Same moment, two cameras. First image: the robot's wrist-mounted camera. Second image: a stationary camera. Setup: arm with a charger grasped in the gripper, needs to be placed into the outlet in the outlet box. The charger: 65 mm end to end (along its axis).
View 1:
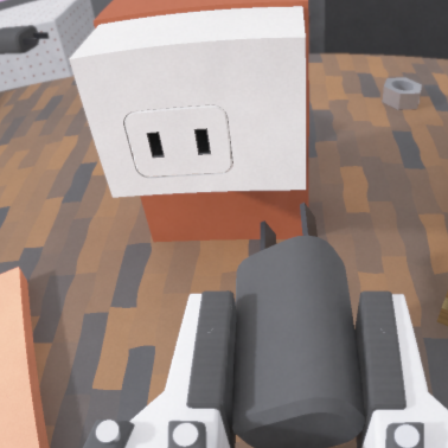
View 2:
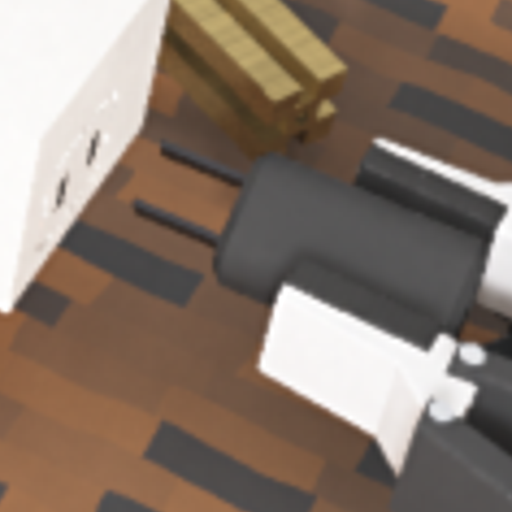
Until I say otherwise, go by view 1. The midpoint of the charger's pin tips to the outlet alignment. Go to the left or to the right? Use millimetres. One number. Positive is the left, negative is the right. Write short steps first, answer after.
Tip at [287, 218], outlet at [178, 143]
Gap along the axis ≈ 4.8 mm
Pushed straight in, it lands at [287, 207]
Its miss has a component of 116.9 px to the right
Scale that way ≈ 3.66 px/mm
Offset = 116.9 / 3.66 = 31.9 mm
=> 31.9

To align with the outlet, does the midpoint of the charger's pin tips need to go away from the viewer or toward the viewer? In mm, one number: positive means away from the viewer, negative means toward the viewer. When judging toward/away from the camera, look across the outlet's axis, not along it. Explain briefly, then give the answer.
View 1: tip at [287, 218], outlet at [178, 143]
View 2: tip at [147, 176], outlet at [77, 170]
Let g be the gap along the axis, d the offset away from view 1's camera, and s the offset to the right in view 1
s ≈ 31.9 mm
In view 1 it looks 11.4 mm out along the axis: 0.57 g + 0.81 d - 0.17 s = 11.4
In view 2 it looks 12.6 mm out along the axis: 0.98 g + 0.13 d + 0.18 s = 12.6
Solving: g = 4.7 mm, d = 17.5 mm
=> -17.5

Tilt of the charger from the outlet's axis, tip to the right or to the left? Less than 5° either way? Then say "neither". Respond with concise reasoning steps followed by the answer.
Tip at [287, 218]
50 mm back along its center line: [296, 372]
If it were straight, that would be at [285, 372]
The difference has a component of 11.5 px to the right
At about 4.52 px/mm, that's 11.5 / 4.52 = 2.5 mm
Its tail end leans asin(2.5 / 50) = 3° that way, so its tip points to the left
=> neither

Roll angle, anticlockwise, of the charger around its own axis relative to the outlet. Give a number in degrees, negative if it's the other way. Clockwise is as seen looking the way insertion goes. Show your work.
Across its tip, its midline runs from [265, 228] to [309, 208]
Matched to the outlet, that would run from [262, 219] to [312, 217]
So it's rolled about 29° anticlockwise
=> 29

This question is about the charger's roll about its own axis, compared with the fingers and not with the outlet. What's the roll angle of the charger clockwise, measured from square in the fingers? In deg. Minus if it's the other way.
-29

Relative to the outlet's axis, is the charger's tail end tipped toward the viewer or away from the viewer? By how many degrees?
toward, 1°

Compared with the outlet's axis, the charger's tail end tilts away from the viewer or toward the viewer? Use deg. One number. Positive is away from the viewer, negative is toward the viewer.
-1

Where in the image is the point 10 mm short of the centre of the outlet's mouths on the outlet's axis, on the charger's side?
[172, 165]

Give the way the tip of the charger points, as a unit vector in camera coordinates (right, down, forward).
[-0.01, -0.83, 0.56]

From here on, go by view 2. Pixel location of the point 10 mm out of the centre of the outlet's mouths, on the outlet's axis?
[126, 193]

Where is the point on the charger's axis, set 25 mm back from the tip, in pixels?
[267, 227]

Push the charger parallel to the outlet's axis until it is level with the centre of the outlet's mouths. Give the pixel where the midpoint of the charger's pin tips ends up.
[125, 165]

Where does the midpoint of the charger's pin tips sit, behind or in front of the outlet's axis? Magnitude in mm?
behind, 36.1 mm

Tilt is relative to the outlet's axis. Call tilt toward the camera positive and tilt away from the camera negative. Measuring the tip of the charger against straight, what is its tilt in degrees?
+2°

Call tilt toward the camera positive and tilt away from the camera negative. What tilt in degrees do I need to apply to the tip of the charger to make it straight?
-2°
